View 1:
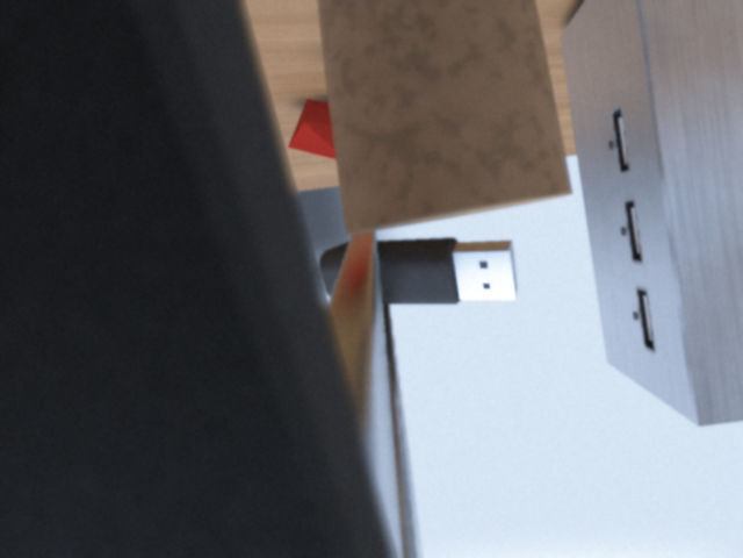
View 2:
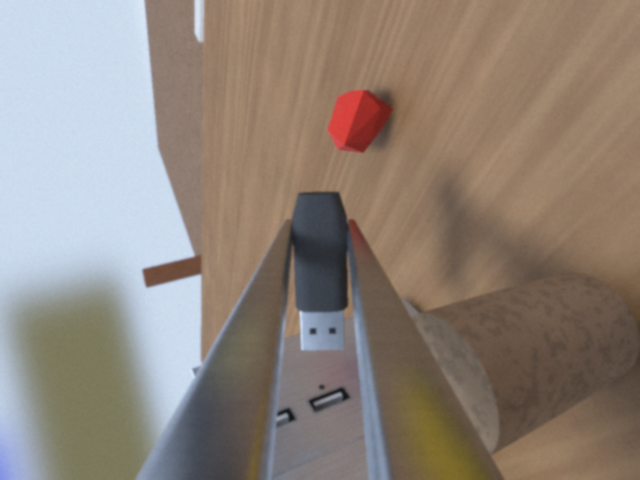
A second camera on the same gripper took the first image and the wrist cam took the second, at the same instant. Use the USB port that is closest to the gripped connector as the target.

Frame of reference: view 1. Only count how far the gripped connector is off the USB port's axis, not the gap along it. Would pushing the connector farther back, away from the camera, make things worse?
No

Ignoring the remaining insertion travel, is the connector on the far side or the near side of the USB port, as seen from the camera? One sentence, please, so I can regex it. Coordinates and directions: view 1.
It is on the near side.

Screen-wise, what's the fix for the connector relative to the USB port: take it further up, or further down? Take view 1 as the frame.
Take it further up on the screen.

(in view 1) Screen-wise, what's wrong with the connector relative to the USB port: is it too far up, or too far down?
It's too far down on the screen.

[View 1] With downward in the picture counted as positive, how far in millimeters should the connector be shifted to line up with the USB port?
-3.9 mm

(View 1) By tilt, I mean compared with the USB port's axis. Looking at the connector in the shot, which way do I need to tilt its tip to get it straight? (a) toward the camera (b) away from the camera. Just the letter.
b

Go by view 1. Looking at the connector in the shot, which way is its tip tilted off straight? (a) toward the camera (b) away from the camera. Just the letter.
a

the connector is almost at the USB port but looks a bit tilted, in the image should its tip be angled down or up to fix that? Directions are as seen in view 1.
its tip should be angled up.

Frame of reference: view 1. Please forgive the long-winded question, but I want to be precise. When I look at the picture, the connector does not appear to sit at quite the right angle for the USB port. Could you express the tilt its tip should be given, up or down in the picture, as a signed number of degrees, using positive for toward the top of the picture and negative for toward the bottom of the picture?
+8°
